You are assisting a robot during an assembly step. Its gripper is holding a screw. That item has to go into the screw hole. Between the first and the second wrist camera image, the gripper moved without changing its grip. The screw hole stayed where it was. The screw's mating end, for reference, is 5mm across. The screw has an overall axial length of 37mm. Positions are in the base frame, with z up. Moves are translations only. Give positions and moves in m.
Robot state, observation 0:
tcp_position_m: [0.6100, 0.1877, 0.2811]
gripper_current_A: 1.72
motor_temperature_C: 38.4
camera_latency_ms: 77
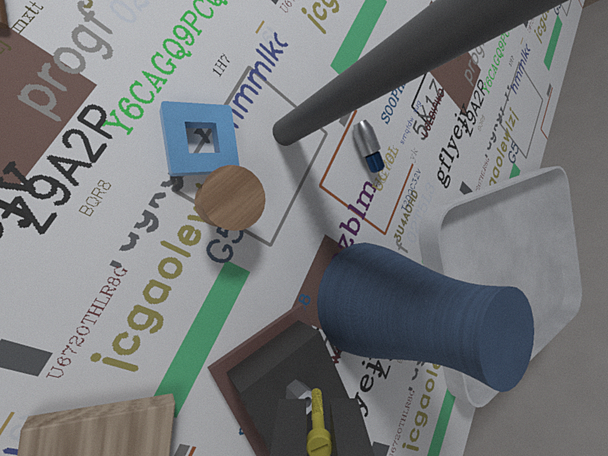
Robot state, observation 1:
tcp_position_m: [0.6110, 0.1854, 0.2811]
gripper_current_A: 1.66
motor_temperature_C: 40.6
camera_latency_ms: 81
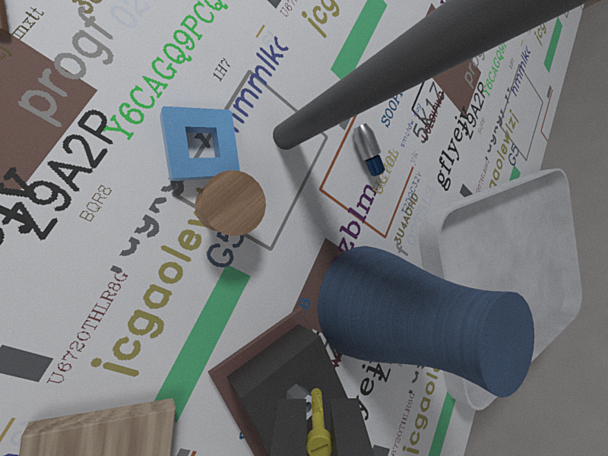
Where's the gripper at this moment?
[0.6110, 0.1854, 0.2811]
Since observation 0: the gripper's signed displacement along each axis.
[0.0010, -0.0023, 0.0000]
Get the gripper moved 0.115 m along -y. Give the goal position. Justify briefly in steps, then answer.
Now at [0.6110, 0.1854, 0.2811]
Move by [0.0000, -0.1150, 0.0000]
x: 0.6110 + 0.0000 = 0.6110
y: 0.1854 - 0.1150 = 0.0704
z: 0.2811 + 0.0000 = 0.2811
=> [0.6110, 0.0704, 0.2811]
